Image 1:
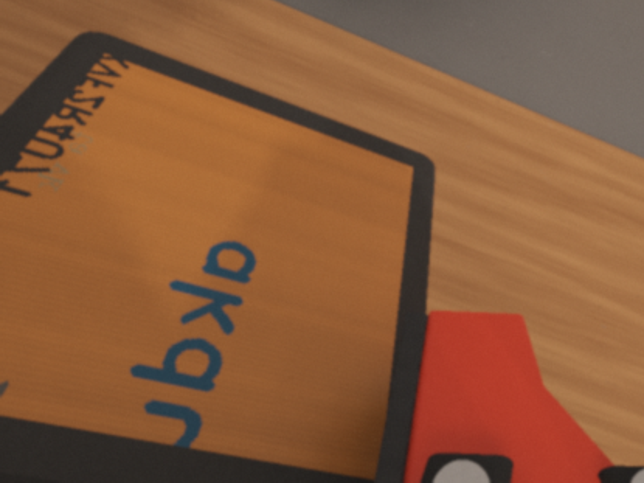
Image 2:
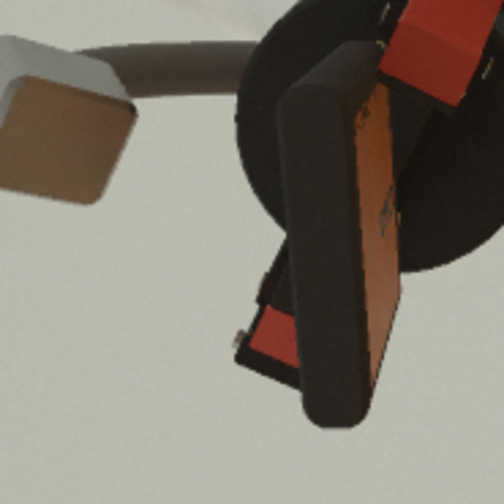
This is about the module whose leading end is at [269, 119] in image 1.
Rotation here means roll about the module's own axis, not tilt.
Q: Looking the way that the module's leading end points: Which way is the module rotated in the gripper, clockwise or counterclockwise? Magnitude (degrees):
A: Clockwise, 28.3 degrees
